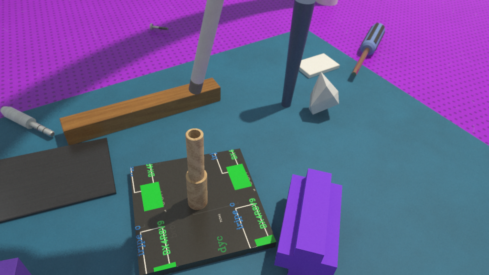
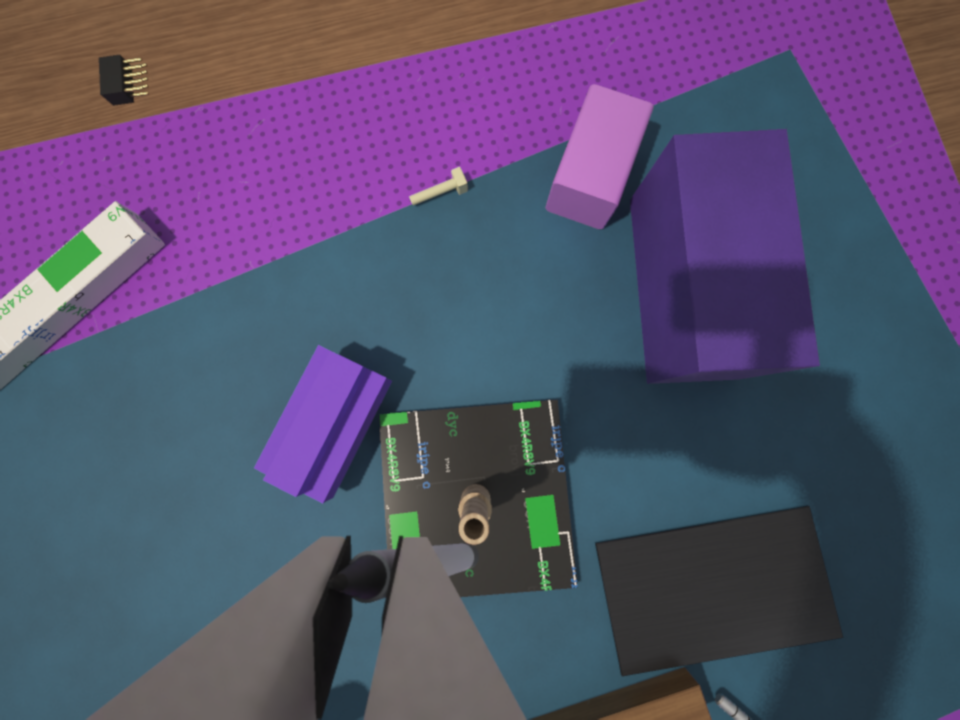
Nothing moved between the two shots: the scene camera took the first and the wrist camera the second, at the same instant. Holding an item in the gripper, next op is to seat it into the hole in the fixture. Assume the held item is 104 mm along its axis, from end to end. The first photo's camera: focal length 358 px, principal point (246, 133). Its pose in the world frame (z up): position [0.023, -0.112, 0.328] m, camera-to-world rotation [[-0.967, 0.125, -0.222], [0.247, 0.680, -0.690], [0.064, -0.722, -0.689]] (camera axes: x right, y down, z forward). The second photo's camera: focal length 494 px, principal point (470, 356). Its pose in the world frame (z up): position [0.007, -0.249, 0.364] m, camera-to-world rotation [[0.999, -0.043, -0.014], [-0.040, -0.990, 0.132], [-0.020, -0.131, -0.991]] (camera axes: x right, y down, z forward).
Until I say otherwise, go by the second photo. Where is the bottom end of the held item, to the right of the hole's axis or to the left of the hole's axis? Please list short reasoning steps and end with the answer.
Leading end at (467, 555), hole at (474, 528)
Gap along the axis ≈ 36.2 mm
Pushed straight in, it lands at (469, 531)
Its miss has a component of 4.1 px to the left
Scale that way ≈ 2.46 px/mm
Offset = 4.1 / 2.46 = 1.7 mm
Answer: left

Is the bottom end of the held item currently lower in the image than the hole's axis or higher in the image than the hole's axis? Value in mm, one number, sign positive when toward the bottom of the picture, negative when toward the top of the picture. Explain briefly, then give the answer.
Leading end at (467, 555), hole at (474, 528)
Gap along the axis ≈ 36.2 mm
Pushed straight in, it lands at (469, 531)
Its miss has a component of 3.0 px toward the bottom of the picture
Scale that way ≈ 2.55 px/mm
Offset = 3.0 / 2.55 = 1.2 mm
Answer: 1.2

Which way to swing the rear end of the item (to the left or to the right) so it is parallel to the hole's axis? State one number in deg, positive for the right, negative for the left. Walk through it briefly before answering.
Leading end at (467, 555)
50 mm back along its center line: (428, 563)
If it were straight, that would be at (462, 613)
The difference has a component of 34.1 px to the left
At about 4.21 px/mm, that's 34.1 / 4.21 = 8.1 mm
Its rear end leans asin(8.1 / 50) = 9° that way, so its leading end points to the right
Answer: 9

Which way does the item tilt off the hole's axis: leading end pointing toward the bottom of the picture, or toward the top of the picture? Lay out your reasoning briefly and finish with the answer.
Leading end at (467, 555)
50 mm back along its center line: (428, 563)
If it were straight, that would be at (462, 613)
The difference has a component of 46.5 px toward the top of the picture
At about 4.44 px/mm, that's 46.5 / 4.44 = 10.5 mm
Its rear end leans asin(10.5 / 50) = 12° that way, so its leading end points toward the bottom of the picture
Answer: down
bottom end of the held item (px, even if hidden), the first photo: (194, 90)
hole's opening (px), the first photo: (194, 134)
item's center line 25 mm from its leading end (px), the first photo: (201, 61)
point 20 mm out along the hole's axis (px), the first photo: (193, 111)
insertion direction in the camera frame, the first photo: [-0.06, 0.72, 0.69]
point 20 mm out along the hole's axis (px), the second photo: (473, 540)
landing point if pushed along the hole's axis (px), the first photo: (196, 132)
